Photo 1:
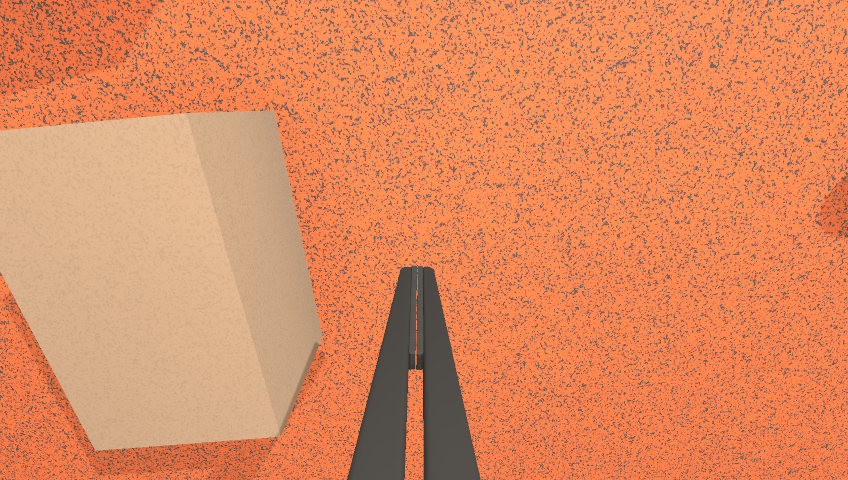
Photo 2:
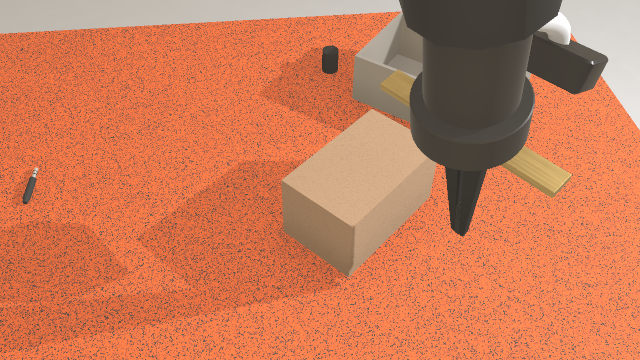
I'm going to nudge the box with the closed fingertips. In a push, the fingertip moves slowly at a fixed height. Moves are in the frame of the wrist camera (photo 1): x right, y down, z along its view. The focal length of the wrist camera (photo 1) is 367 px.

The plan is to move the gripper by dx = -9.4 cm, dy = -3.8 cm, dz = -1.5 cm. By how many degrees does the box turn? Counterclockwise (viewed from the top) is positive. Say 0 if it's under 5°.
28

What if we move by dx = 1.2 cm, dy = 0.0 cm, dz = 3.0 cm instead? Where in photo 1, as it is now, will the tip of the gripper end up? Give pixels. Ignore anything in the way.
[445, 267]

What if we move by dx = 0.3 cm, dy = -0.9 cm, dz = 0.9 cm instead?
[425, 248]

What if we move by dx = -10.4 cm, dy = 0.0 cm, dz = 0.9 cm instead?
[143, 271]

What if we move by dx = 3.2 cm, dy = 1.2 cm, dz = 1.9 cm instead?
[497, 298]
